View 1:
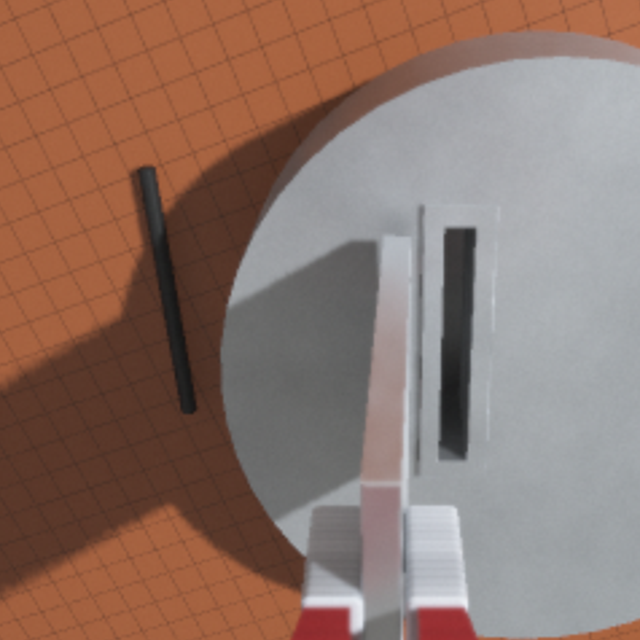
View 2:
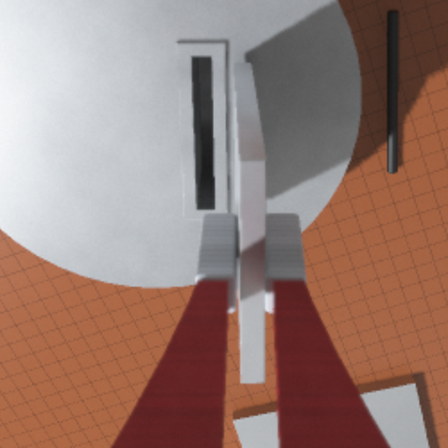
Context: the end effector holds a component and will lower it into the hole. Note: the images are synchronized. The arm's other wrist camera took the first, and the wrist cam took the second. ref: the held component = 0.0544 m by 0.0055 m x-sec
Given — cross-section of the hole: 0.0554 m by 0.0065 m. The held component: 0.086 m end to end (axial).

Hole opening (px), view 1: [456, 350]
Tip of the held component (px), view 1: [396, 354]
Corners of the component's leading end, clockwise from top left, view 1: [383, 235], [411, 235], [408, 460], [384, 459]
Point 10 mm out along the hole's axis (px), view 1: [458, 370]
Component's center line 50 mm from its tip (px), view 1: [389, 492]
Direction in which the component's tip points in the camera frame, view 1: [0.04, -0.51, 0.86]
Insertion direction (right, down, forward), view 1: [0.01, -0.45, 0.89]
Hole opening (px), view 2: [203, 136]
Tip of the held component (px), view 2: [242, 143]
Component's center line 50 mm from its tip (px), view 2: [247, 208]
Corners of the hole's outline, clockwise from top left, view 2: [191, 56], [211, 56], [215, 209], [196, 209]
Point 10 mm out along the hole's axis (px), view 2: [202, 148]
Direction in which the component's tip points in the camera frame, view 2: [-0.04, -0.34, 0.94]
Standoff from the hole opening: 4.1 mm
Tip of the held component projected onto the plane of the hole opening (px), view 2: [242, 138]
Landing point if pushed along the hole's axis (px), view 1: [396, 346]

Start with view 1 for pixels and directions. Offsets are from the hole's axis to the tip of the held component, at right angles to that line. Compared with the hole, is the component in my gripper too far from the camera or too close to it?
It's too close to the camera.

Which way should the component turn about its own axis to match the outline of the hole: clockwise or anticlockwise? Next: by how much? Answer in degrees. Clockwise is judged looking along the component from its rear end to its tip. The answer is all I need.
0 deg

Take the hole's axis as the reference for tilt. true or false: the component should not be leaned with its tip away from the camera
false

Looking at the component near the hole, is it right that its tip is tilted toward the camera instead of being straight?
Yes

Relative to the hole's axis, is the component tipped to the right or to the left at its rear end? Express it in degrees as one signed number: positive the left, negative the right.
2

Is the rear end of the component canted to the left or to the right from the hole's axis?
Left

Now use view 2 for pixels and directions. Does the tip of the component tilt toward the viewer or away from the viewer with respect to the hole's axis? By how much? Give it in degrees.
Away, 4 deg

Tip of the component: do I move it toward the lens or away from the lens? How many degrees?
Toward the lens, 4°

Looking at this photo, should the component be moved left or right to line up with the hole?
It should be moved left.

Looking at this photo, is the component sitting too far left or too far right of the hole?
It's sitting too far right.
